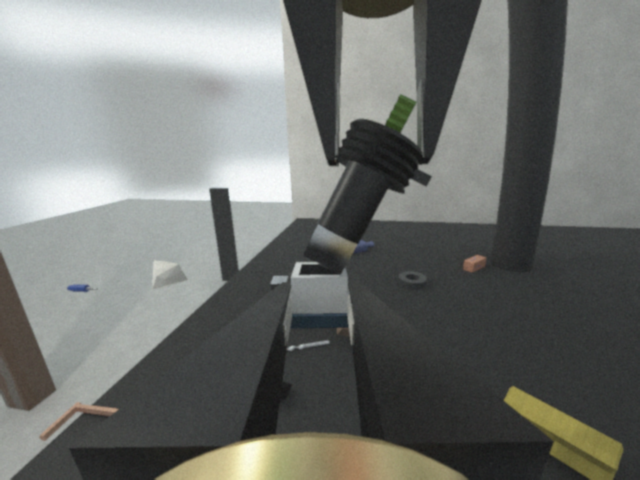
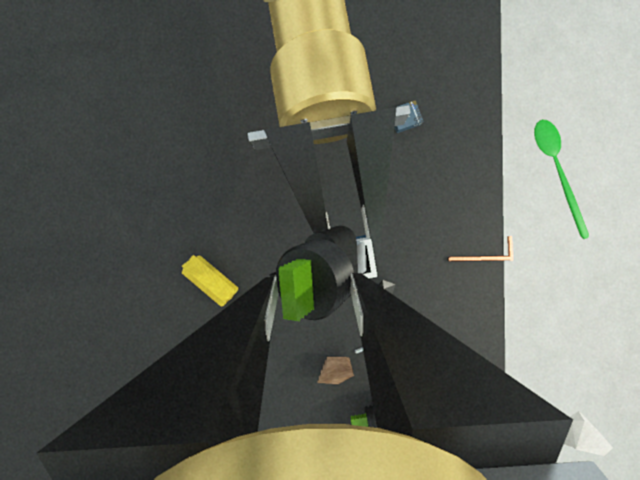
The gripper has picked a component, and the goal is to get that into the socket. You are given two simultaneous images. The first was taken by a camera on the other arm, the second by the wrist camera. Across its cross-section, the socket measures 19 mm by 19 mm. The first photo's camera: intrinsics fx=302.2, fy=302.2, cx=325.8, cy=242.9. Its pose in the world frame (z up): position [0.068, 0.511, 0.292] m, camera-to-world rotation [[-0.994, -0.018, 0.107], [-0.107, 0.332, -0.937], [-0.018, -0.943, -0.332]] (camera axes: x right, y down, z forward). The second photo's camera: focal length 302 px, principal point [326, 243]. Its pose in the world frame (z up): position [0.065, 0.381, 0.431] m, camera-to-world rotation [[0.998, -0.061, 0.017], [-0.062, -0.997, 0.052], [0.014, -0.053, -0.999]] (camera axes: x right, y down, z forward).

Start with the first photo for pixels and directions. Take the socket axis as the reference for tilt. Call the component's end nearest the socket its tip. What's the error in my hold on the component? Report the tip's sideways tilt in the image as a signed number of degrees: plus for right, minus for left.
-27.6°
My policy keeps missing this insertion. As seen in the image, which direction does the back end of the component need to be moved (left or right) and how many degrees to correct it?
Left, 27.6 degrees
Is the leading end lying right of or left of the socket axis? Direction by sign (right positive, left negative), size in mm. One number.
2
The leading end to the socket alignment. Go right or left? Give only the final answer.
Left
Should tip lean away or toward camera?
away
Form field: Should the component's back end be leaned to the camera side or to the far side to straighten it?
The back end should be leaned 1.7° to the camera side.
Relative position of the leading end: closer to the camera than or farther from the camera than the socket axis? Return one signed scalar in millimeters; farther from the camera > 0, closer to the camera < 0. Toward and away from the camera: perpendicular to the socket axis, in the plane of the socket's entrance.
-5
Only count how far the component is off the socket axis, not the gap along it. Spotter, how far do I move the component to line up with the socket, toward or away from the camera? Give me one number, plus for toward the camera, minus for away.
-5 mm
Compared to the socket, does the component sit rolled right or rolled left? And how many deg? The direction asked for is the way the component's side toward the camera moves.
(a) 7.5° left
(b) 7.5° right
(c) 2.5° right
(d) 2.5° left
a
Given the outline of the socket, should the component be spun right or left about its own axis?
Right
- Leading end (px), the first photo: [323, 262]
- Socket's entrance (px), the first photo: [319, 269]
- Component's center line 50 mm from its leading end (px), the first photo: [375, 162]
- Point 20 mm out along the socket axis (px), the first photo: [319, 228]
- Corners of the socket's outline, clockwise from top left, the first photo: [301, 264], [338, 263], [340, 274], [298, 275]
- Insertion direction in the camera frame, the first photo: [0.01, 0.98, 0.20]
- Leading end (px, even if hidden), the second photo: [351, 255]
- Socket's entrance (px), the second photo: [355, 261]
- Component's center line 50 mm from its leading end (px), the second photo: [316, 277]
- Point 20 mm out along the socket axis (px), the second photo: [359, 266]
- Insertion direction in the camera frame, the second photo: [-0.03, -0.08, 1.00]
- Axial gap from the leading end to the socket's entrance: 5 mm
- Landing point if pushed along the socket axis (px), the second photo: [350, 254]
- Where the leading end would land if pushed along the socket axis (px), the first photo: [323, 272]
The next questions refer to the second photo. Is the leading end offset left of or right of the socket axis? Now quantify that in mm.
Left, 3 mm
